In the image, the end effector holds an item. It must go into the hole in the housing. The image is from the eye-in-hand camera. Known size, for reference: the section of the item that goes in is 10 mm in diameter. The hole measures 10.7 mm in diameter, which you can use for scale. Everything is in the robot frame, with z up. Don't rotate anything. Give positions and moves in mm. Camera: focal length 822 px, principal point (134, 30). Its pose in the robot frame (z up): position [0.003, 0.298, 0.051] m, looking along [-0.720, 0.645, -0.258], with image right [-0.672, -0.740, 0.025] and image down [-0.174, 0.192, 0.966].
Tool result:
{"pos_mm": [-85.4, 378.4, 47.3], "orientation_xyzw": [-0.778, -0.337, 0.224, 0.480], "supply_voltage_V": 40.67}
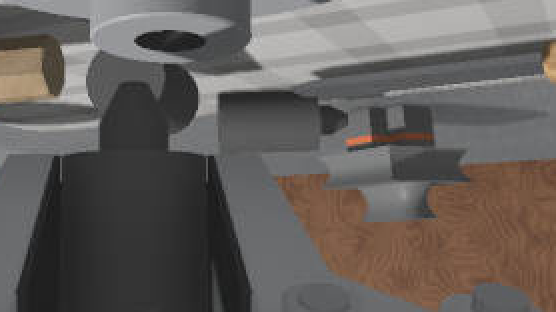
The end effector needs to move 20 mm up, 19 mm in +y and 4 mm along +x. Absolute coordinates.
[-81.4, 397.4, 67.3]
